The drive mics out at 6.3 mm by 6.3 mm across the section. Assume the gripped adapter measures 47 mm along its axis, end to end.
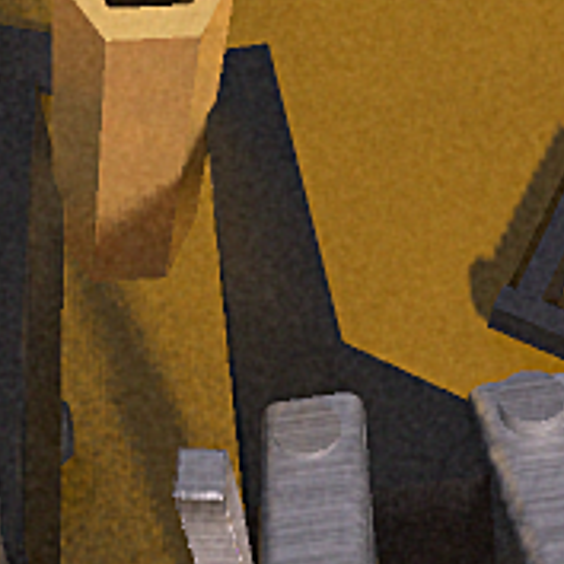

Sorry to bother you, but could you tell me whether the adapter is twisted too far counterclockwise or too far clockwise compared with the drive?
Counterclockwise
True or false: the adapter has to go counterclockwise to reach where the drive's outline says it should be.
False.
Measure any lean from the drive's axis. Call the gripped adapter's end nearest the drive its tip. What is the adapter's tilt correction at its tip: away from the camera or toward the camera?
The tip needs 7.9° toward the camera.
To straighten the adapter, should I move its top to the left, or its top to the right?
Top to the left
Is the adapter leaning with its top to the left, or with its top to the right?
Top to the right
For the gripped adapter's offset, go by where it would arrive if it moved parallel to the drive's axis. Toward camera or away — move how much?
4.2 mm toward the camera.
